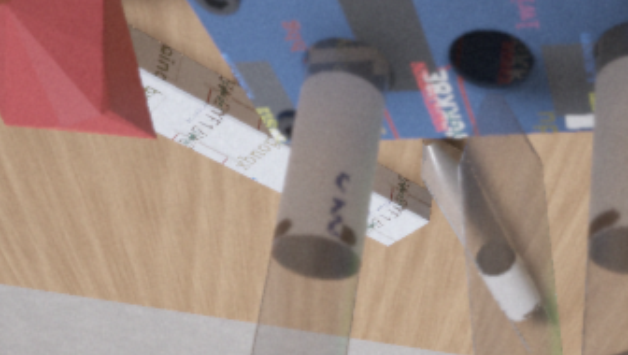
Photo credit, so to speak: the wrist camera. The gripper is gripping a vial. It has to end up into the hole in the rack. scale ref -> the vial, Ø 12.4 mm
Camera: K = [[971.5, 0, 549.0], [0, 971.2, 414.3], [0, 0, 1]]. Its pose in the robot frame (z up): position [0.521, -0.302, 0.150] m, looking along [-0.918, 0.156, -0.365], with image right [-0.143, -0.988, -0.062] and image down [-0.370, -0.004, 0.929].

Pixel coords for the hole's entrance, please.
(491, 63)
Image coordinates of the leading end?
(493, 99)
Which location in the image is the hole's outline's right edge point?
(534, 69)
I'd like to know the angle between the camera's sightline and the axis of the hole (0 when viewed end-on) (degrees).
49.1
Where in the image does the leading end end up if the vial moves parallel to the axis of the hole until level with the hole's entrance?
(496, 71)
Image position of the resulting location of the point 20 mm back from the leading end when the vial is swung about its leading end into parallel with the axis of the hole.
(481, 213)
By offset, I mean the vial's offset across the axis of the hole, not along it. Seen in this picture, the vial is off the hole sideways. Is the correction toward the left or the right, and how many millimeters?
Toward the left, 0.9 mm
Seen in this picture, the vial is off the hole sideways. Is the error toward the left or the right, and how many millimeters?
Toward the right, 0.9 mm
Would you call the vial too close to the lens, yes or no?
No
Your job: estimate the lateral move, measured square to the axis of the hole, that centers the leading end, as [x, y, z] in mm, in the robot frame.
[1.8, 0.4, 0.0]
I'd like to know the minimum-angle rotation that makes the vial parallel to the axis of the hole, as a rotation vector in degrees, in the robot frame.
[-8, 10, 0]
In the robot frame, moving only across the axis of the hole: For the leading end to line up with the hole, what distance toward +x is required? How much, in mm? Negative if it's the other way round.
+1.8
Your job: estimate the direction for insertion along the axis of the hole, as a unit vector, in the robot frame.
[0.00, 0.00, -1.00]
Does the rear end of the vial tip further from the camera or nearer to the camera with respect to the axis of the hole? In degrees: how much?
8.0° further
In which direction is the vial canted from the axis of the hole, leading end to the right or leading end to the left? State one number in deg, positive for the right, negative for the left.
-10.3
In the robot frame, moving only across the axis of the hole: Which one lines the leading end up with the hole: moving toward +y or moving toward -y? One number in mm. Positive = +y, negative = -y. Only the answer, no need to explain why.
+0.4
